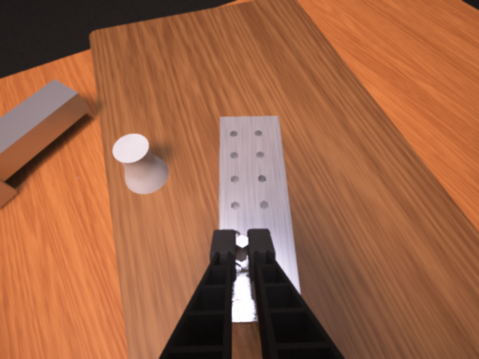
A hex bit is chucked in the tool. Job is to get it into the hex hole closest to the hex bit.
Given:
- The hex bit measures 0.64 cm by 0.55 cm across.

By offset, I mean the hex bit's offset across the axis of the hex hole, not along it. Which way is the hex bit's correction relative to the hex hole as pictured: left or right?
Left

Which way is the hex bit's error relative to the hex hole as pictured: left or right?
Right

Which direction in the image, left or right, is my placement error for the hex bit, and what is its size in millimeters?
Right, 2.5 mm
